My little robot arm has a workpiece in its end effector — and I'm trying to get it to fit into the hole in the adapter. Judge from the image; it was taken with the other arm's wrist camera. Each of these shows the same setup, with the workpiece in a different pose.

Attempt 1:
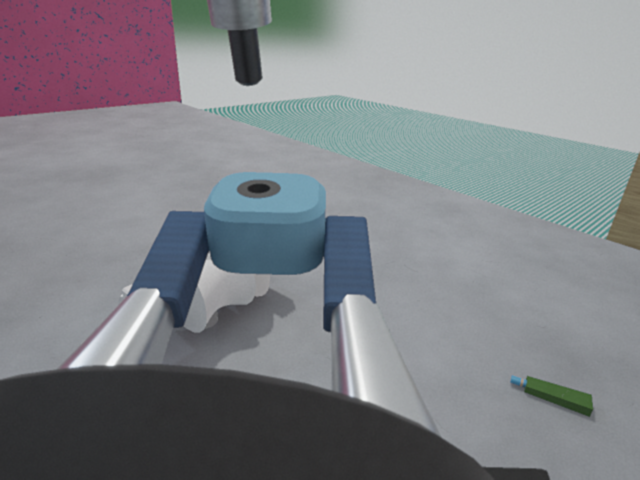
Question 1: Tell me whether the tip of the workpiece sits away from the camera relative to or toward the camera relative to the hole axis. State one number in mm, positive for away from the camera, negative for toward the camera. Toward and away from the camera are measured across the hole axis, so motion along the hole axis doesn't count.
-7.2
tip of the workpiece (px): (249, 82)
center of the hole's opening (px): (258, 188)
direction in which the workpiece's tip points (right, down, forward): [0.02, 0.76, 0.65]

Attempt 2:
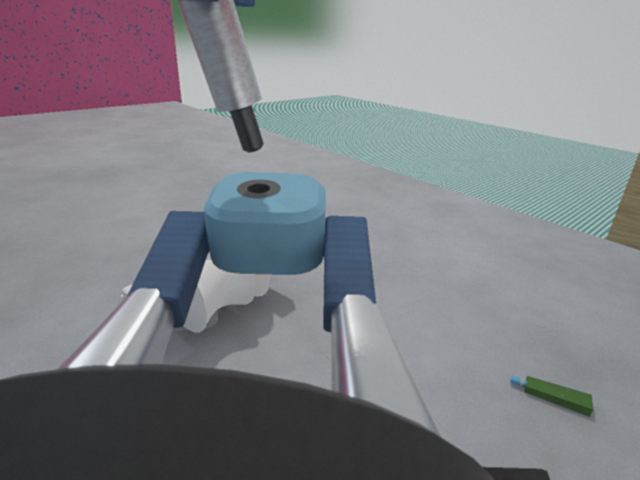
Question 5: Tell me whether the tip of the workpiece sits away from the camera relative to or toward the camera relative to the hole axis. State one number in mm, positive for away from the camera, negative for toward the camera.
3.8
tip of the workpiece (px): (254, 149)
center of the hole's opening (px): (258, 188)
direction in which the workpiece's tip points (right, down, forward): [0.23, 0.85, 0.48]

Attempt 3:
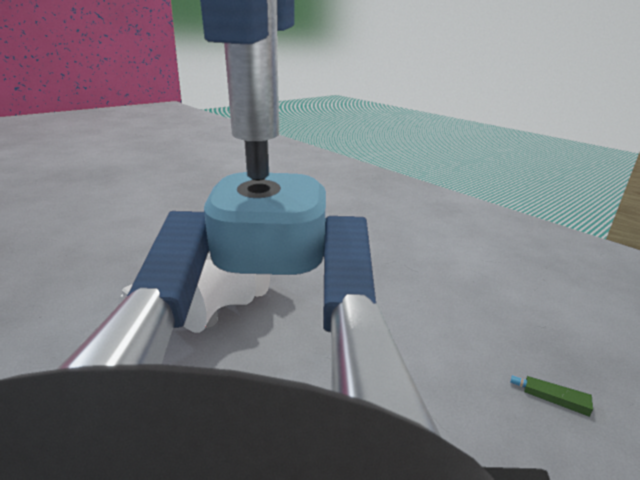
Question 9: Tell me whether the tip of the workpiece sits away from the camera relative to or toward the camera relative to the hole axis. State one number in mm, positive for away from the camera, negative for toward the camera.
0.0
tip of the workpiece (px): (258, 177)
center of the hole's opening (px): (258, 188)
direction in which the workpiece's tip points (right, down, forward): [-0.03, 0.84, 0.53]

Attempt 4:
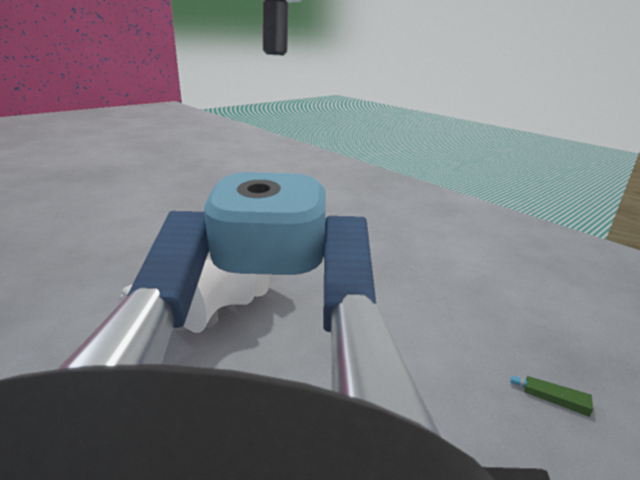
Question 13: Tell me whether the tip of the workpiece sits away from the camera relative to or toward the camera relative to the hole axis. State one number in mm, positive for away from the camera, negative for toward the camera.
5.2
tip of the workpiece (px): (275, 55)
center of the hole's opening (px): (258, 188)
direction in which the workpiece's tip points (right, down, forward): [-0.06, 0.92, 0.39]

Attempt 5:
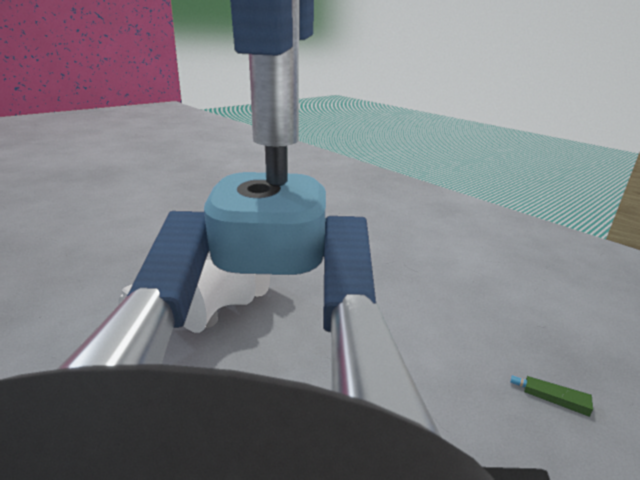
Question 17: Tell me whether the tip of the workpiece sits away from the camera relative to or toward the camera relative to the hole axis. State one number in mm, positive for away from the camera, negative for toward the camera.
1.0
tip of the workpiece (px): (277, 183)
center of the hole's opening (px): (258, 188)
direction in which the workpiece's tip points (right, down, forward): [-0.02, 0.88, 0.47]

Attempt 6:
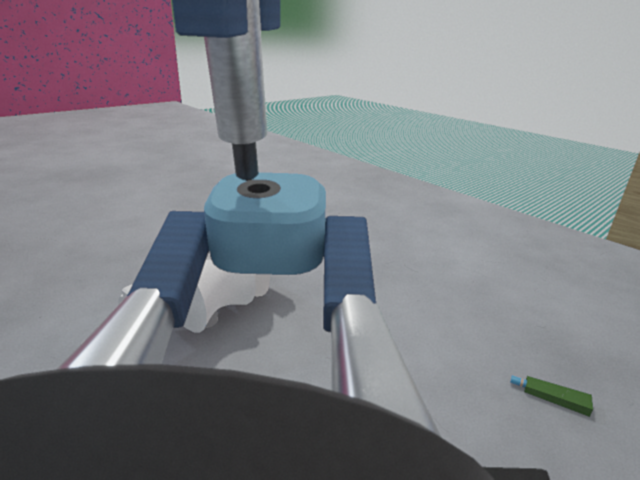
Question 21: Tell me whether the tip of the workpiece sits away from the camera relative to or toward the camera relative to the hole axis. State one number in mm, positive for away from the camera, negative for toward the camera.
-1.5
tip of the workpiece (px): (247, 176)
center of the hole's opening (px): (258, 188)
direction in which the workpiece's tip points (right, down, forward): [-0.01, 0.78, 0.62]

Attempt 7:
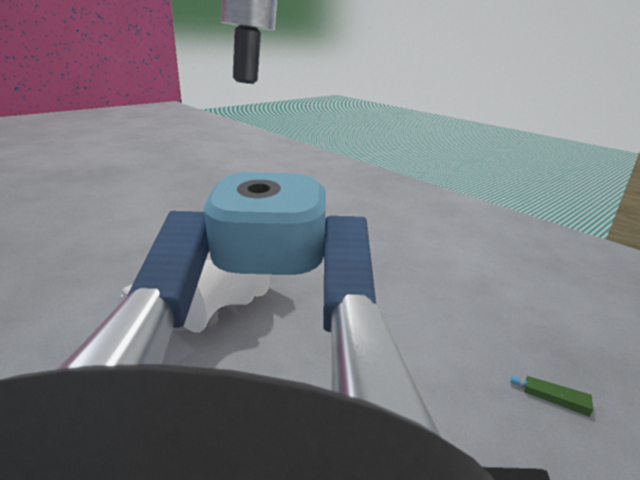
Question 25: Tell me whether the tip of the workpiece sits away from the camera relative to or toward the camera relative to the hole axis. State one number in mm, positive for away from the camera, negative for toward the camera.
0.5
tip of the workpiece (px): (245, 83)
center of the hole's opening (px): (258, 188)
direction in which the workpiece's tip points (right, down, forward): [-0.13, 0.91, 0.39]

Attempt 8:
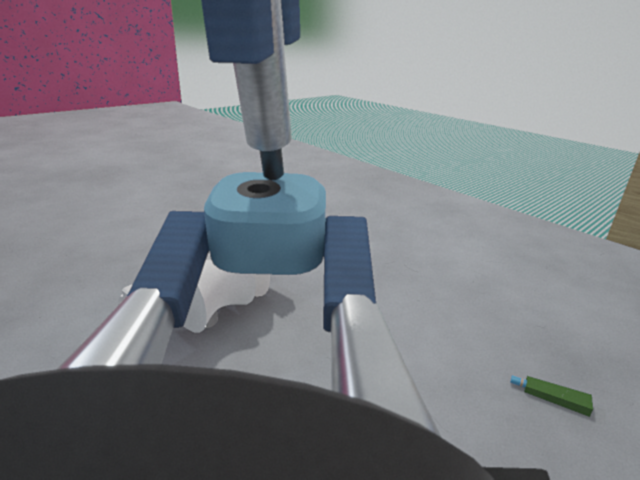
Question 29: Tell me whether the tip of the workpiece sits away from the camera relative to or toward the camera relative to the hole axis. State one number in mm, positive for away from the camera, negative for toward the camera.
4.9
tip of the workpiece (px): (273, 176)
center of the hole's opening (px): (258, 188)
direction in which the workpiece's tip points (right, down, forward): [0.03, 0.71, 0.71]
